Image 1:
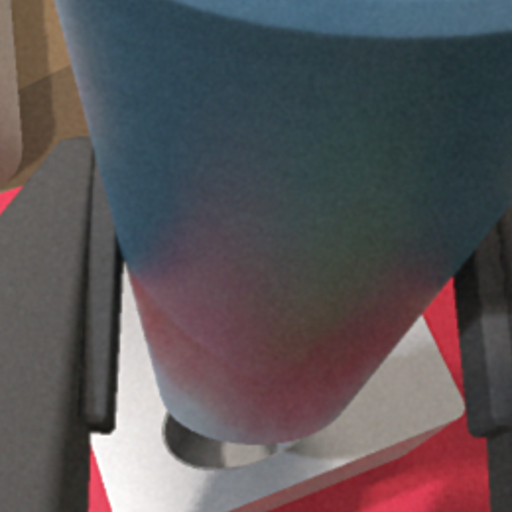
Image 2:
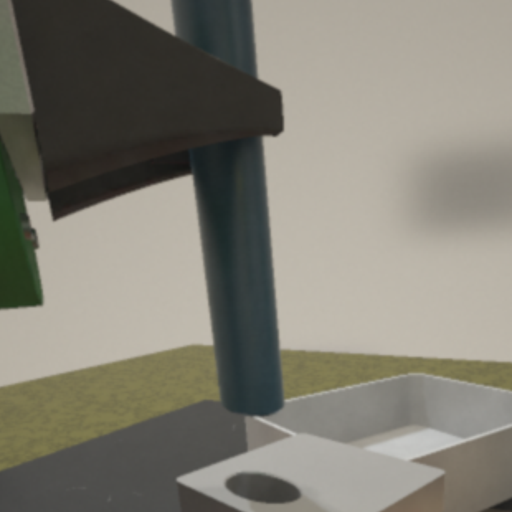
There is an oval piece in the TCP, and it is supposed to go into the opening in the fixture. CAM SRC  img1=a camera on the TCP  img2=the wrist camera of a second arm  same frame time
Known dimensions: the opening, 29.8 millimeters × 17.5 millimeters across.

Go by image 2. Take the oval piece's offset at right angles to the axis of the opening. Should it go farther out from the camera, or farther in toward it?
Farther out from the camera, 0.8 mm.
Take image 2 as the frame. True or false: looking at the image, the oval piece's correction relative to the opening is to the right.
True
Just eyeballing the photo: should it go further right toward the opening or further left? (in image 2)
It should go further right.
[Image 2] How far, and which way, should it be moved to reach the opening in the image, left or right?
0.9 mm right
